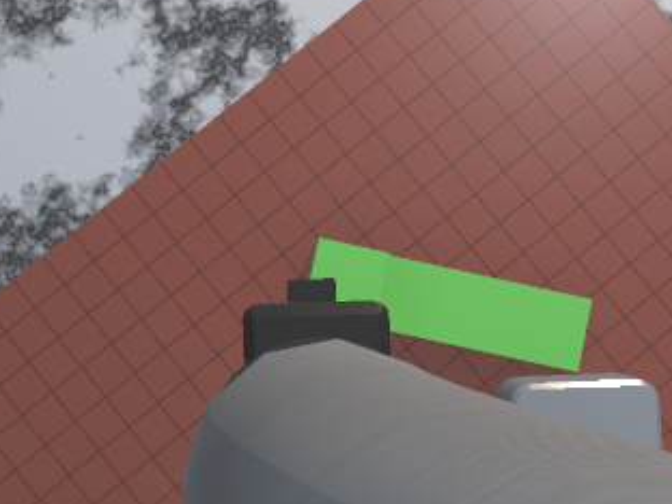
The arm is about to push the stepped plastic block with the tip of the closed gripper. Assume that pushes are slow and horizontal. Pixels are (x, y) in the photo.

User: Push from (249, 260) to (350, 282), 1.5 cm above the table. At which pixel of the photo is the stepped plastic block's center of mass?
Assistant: (405, 296)

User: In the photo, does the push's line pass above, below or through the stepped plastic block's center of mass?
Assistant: Through it

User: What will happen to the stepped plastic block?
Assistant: It slides along with almost no turn.
